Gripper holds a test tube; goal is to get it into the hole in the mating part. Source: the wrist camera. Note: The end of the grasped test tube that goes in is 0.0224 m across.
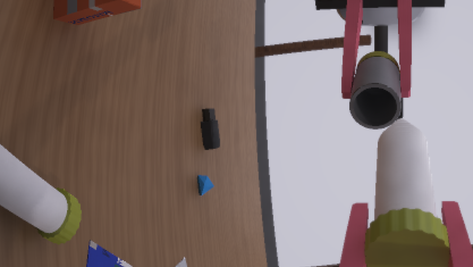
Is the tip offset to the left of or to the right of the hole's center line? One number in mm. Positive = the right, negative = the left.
13.5
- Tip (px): [401, 123]
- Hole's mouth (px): [375, 107]
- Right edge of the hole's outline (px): [396, 107]
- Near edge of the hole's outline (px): [375, 87]
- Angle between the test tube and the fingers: 0.2 deg
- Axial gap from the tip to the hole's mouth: 16.0 mm
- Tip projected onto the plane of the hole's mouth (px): [400, 108]
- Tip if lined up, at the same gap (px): [374, 122]
